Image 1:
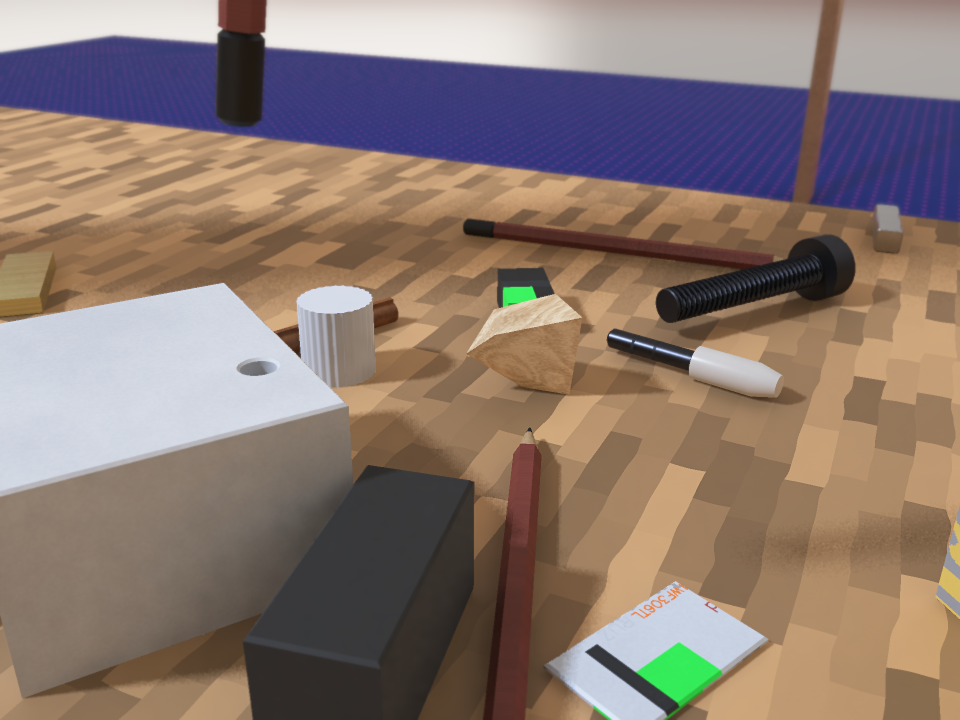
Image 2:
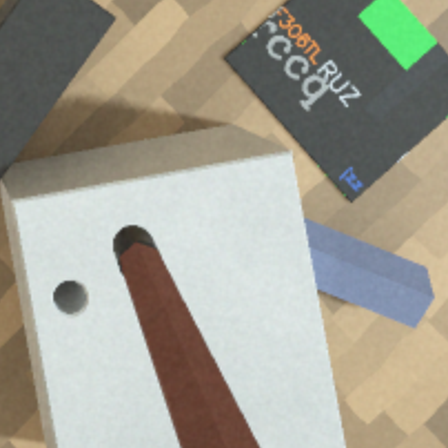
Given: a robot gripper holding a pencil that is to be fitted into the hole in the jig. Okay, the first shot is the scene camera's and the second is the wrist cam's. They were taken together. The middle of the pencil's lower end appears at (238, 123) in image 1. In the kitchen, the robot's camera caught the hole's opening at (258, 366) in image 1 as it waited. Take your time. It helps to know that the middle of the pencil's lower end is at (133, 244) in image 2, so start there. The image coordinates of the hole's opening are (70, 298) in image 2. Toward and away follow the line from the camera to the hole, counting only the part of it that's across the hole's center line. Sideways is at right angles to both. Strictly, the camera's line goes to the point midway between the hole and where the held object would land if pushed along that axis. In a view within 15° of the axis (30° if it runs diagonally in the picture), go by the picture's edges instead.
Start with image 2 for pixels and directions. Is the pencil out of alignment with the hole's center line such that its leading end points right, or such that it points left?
Right
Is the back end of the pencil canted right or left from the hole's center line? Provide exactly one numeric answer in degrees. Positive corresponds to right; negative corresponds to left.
-5
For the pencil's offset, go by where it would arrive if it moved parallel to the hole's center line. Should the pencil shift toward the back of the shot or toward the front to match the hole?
Toward the back
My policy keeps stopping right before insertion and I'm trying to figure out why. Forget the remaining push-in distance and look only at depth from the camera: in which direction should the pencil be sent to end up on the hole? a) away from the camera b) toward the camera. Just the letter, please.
a
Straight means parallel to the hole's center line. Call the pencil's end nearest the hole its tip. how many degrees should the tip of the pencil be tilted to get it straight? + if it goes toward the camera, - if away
+6°
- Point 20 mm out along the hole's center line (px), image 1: (249, 276)
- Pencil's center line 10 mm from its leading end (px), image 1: (240, 58)
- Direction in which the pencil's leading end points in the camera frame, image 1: [-0.14, 0.90, 0.42]
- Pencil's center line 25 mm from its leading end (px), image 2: (148, 281)
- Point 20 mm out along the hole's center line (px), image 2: (84, 328)
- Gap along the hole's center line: 55.5 mm
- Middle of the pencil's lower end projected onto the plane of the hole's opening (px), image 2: (80, 180)
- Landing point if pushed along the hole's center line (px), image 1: (269, 428)
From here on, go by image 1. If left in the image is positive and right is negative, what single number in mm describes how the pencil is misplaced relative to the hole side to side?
-0.9 mm
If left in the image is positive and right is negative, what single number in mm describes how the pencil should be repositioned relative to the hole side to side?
+0.9 mm
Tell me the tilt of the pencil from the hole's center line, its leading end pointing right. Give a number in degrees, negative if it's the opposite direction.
-7
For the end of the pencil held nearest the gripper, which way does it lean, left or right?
right
